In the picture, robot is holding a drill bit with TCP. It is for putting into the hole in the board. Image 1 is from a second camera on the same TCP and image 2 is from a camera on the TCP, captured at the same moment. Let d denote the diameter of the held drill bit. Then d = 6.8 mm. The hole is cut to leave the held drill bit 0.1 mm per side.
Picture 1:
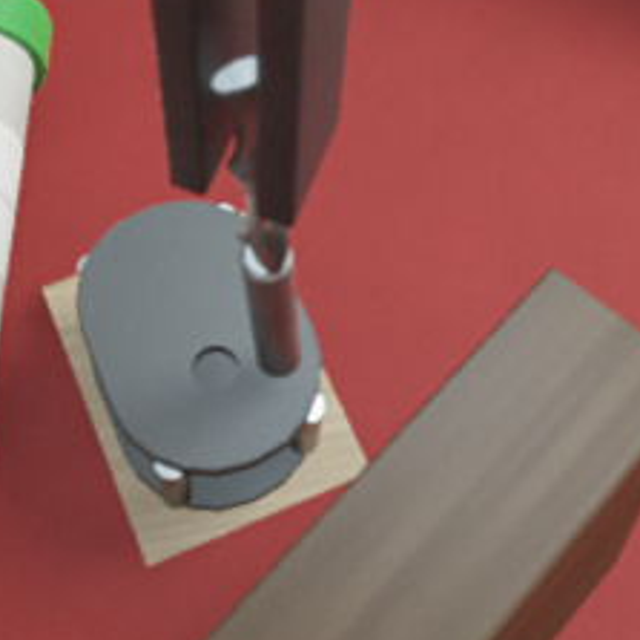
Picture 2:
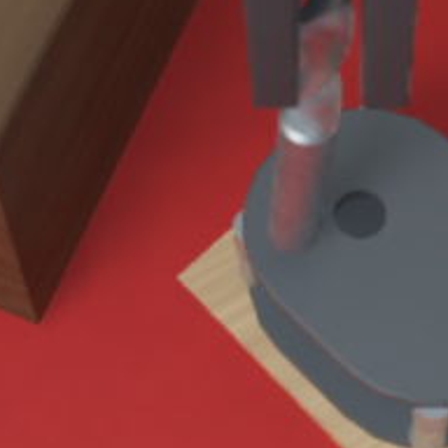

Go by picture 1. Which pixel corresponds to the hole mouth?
[215, 367]
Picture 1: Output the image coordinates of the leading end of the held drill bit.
[279, 358]
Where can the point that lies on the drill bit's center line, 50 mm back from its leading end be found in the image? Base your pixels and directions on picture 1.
[258, 197]
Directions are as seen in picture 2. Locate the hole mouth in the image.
[360, 214]
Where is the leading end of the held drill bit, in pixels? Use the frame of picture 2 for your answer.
[294, 232]
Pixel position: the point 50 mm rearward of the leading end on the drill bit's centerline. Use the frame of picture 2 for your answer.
[318, 49]
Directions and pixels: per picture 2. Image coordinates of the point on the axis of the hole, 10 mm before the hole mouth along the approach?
[361, 183]
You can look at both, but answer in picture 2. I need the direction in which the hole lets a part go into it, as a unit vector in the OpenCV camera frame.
[0.00, 0.50, 0.86]
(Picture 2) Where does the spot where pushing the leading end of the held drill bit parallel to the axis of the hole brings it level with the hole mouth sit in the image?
[294, 241]
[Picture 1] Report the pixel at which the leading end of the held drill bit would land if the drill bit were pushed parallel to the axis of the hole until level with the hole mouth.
[279, 365]
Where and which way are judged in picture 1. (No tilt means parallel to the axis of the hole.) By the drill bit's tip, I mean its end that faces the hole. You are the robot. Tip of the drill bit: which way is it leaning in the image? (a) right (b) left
a
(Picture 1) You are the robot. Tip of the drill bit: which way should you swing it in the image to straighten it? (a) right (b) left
b
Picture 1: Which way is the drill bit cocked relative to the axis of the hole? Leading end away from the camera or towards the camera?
Towards
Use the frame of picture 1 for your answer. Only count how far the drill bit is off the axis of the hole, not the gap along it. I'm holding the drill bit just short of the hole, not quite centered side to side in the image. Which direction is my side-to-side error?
Rightward.
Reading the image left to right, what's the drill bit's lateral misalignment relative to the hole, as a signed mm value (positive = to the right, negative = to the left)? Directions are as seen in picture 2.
-8.7 mm
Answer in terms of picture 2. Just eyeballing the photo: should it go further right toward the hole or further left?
It should go further right.
